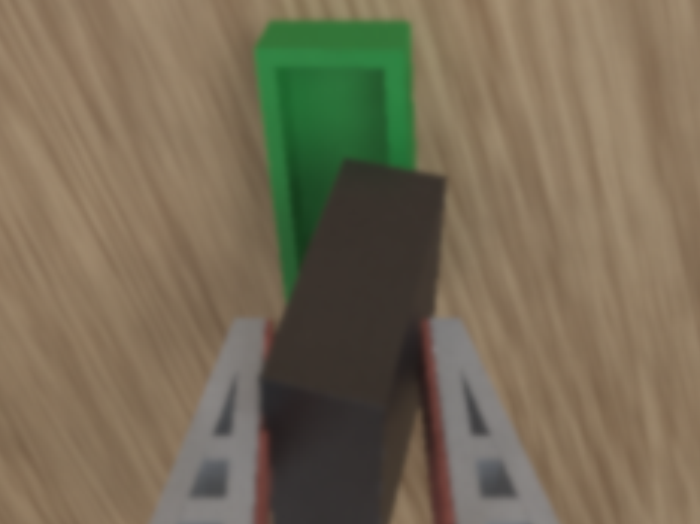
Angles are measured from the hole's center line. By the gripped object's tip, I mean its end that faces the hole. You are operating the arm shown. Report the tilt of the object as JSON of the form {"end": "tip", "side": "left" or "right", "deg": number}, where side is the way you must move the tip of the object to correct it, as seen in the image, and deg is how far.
{"end": "tip", "side": "left", "deg": 4}

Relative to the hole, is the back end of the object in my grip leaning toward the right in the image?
No

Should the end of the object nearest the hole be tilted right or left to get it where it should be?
left

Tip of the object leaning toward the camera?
Yes

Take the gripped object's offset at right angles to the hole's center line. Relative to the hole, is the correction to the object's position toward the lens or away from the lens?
Toward the lens

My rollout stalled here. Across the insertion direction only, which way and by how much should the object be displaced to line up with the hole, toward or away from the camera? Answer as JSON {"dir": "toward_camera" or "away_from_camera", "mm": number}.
{"dir": "toward_camera", "mm": 6.9}

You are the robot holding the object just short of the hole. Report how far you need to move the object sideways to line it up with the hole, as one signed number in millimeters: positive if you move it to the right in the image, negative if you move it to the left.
-9.3 mm

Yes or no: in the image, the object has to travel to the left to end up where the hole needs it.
Yes

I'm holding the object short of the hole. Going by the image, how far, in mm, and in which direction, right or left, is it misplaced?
9.3 mm, right

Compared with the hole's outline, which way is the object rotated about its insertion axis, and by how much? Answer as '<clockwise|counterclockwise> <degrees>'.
clockwise 6

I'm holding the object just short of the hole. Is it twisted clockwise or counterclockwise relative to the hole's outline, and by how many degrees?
Clockwise, 6 degrees.

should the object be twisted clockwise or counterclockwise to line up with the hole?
counterclockwise
